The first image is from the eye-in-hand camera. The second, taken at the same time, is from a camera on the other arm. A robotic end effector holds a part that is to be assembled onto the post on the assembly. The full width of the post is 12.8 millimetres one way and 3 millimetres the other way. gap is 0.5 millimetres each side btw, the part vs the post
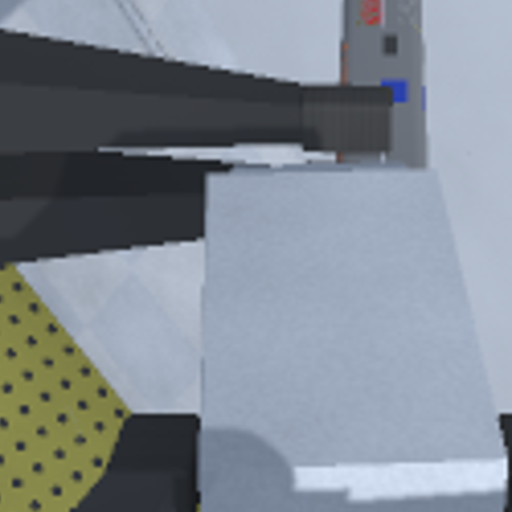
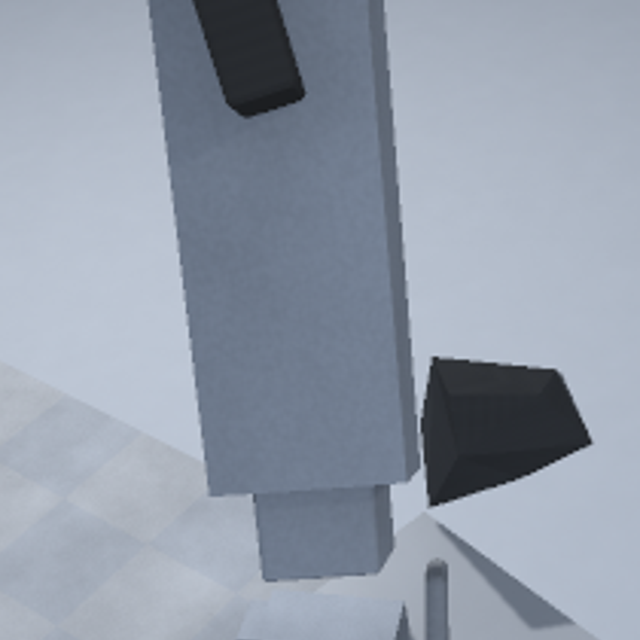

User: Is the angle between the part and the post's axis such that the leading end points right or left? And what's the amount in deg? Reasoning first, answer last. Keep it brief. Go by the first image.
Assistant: Leading end at (319, 208)
50 mm back along its center line: (341, 431)
If it were straight, that would be at (303, 456)
The difference has a component of 37.2 px right
At about 9.04 px/mm, that's 37.2 / 9.04 = 4.1 mm
Its rear end leans asin(4.1 / 50) = 5° that way, so its leading end points left
So: Left, 5 degrees
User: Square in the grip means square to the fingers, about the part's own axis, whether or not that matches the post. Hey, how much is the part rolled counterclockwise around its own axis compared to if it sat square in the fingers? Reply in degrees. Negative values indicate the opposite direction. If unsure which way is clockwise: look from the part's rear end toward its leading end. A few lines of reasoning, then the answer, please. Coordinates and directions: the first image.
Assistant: Across its leading end, its midline runs from (231, 211) to (405, 206)
Square in the fingers, that would run from (231, 212) to (405, 204)
So it's rolled about 1° clockwise
So: -1
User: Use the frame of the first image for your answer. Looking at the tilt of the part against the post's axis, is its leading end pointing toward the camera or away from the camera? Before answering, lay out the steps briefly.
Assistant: Leading end at (319, 208)
50 mm back along its center line: (341, 431)
If it were straight, that would be at (303, 456)
The difference has a component of 24.4 px toward the camera
At about 6.71 px/mm, that's 24.4 / 6.71 = 3.6 mm
Its rear end leans asin(3.6 / 50) = 4° that way, so its leading end points away from the camera
So: Away
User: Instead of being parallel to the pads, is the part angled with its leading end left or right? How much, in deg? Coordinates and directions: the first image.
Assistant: Left, 5 degrees
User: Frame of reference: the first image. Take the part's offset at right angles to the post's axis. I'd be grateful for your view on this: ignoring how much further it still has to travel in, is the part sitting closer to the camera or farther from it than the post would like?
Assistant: closer
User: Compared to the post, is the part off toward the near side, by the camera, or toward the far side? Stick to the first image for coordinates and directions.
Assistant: Toward the near side, 12.7 mm.
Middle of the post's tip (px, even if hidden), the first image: (381, 275)
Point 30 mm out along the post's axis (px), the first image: (380, 412)
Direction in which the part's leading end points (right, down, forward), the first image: [-0.07, -0.55, 0.83]
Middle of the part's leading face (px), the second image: (333, 564)
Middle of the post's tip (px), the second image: (436, 567)
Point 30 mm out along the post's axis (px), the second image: (434, 338)
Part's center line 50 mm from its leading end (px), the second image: (292, 144)
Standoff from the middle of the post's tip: 2.4 mm
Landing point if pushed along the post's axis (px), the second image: (334, 582)
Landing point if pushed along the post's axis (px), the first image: (319, 199)
